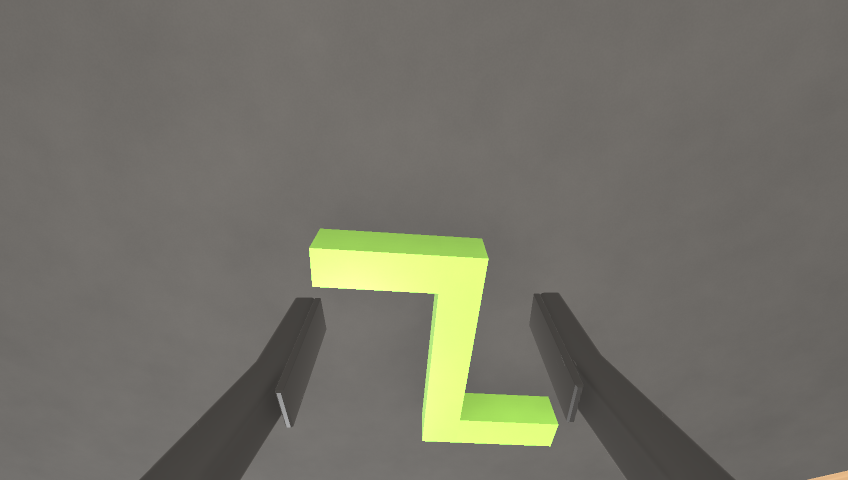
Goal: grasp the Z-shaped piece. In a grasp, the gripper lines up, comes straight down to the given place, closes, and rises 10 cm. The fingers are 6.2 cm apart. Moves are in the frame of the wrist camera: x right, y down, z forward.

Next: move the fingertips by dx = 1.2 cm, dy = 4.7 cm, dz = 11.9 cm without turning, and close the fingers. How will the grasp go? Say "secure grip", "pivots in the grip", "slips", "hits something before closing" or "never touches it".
secure grip

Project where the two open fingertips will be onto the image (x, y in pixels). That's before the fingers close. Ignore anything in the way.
[395, 349] and [494, 347]

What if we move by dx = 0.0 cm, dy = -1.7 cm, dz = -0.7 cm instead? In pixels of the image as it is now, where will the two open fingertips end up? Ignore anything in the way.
[317, 258] and [537, 254]

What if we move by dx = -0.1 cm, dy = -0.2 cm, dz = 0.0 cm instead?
[321, 306] and [528, 302]

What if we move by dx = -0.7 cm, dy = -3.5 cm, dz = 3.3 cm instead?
[330, 206] and [489, 203]

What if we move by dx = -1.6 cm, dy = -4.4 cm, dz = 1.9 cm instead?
[293, 178] and [469, 174]

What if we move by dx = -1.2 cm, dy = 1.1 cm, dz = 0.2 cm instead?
[287, 347] and [490, 343]

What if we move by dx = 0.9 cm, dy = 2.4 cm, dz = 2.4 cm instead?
[365, 366] and [534, 363]

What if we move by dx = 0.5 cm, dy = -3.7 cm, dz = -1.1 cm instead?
[329, 183] and [560, 178]
